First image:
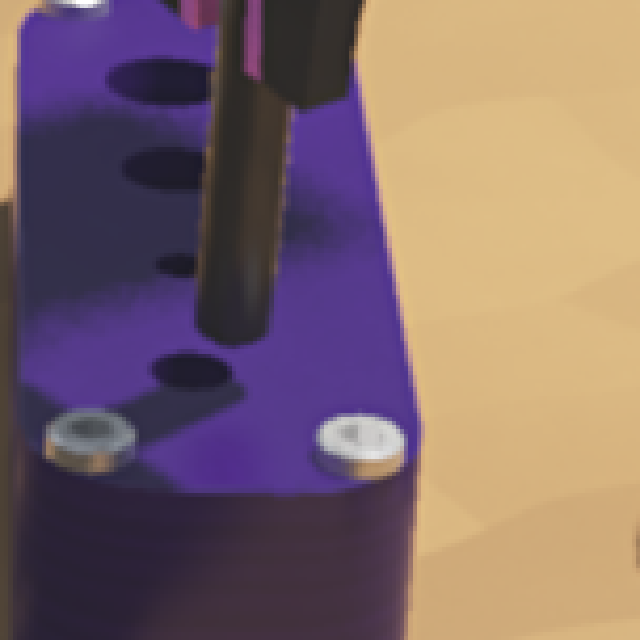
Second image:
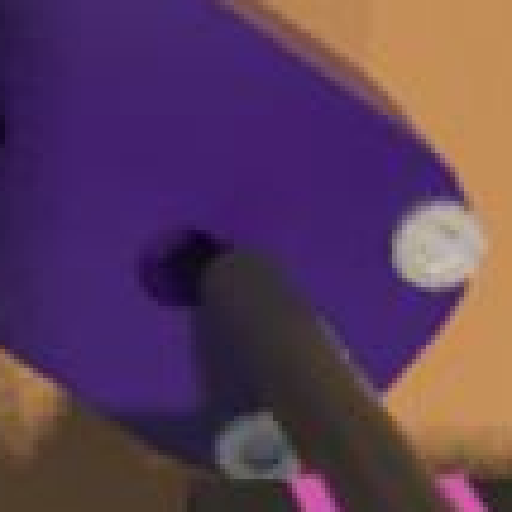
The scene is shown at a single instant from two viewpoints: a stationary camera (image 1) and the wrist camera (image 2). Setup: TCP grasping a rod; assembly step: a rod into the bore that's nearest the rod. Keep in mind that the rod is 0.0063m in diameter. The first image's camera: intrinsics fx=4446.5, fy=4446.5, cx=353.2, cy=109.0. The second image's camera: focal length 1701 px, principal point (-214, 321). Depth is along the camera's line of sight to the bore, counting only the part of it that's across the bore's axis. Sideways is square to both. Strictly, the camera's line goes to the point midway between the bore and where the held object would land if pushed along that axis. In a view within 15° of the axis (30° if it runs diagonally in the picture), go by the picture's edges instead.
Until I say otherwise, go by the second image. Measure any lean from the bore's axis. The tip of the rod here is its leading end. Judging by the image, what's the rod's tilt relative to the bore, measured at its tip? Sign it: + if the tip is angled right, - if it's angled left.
-6°

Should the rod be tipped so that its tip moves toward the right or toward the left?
Its tip should move toward the right.

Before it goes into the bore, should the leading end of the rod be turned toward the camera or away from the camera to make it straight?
away

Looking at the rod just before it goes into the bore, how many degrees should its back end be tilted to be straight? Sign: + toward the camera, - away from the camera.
+8°
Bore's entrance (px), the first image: (191, 371)
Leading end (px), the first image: (231, 332)
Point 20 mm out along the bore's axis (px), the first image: (203, 143)
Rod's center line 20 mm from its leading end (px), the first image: (250, 123)
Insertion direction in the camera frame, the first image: [-0.06, 0.91, 0.40]
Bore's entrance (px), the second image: (181, 268)
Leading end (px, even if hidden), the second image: (239, 278)
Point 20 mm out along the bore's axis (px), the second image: (212, 371)
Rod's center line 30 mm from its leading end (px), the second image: (382, 495)
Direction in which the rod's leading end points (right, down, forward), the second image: [-0.04, -0.45, 0.89]
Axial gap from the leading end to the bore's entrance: 4.8 mm
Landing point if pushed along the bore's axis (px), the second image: (231, 257)
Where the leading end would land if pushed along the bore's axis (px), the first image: (228, 386)
